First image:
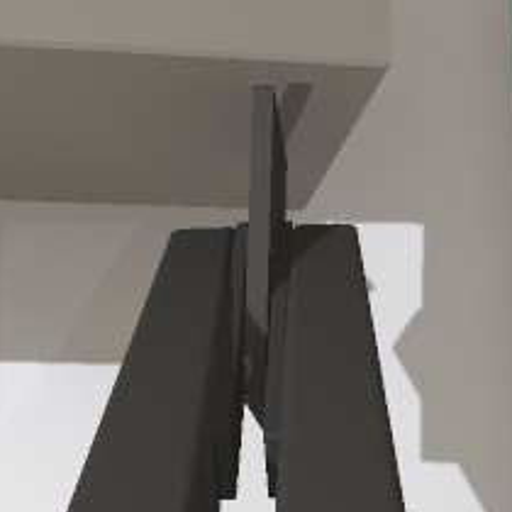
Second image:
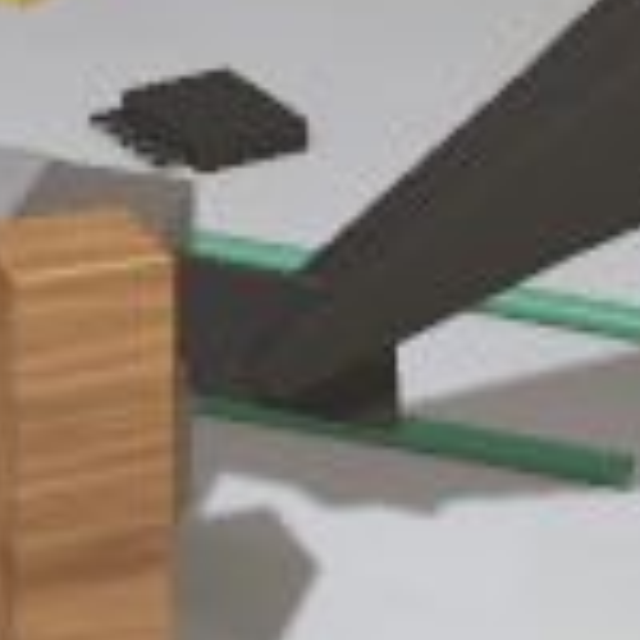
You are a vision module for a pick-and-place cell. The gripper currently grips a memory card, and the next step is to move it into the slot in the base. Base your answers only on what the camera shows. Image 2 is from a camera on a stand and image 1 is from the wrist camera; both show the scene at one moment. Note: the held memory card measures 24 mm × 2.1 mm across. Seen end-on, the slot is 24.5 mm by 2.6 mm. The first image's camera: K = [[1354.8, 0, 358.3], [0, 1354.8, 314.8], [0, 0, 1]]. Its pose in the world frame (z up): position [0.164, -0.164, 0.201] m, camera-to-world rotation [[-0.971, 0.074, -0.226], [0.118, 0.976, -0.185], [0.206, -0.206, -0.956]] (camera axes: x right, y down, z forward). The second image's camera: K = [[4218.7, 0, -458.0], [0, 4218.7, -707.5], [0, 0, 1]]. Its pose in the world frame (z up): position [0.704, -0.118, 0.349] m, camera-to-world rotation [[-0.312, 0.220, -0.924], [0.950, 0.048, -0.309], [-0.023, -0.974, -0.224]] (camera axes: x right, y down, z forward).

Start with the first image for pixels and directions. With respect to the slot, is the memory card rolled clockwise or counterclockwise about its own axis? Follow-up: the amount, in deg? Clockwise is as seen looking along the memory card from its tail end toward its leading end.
counterclockwise, 12°
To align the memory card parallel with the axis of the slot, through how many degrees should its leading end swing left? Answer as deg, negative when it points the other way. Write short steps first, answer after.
Leading end at (271, 125)
30 mm back along its center line: (263, 398)
If it were straight, that would be at (274, 398)
The difference has a component of 11.6 px left
At about 9.59 px/mm, that's 11.6 / 9.59 = 1.2 mm
Its tail end leans asin(1.2 / 30) = 2° that way, so its leading end points right
Answer: 2
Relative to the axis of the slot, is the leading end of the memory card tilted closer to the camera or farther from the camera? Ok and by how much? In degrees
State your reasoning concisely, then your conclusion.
Leading end at (271, 125)
30 mm back along its center line: (263, 398)
If it were straight, that would be at (274, 398)
The difference has a component of 0.1 px farther from the camera
At about 1.41 px/mm, that's 0.1 / 1.41 = 0.1 mm
Its tail end leans asin(0.1 / 30) = 0° that way
Answer: 0°
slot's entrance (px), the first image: (283, 124)
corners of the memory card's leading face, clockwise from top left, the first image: (252, 84), (273, 84), (287, 160), (269, 160)
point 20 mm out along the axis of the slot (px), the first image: (285, 303)
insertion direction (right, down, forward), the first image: [-0.03, -0.98, 0.21]
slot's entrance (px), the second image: (181, 317)
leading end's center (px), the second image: (180, 321)
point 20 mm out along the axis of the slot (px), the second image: (316, 340)
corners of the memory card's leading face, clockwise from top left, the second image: (178, 250), (186, 382), (182, 391), (174, 259)
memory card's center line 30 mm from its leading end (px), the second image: (382, 361)
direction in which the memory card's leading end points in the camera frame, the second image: [-0.90, -0.09, 0.43]
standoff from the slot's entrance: 0.2 mm
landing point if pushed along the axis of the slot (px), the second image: (179, 321)
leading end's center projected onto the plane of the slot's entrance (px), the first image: (271, 124)
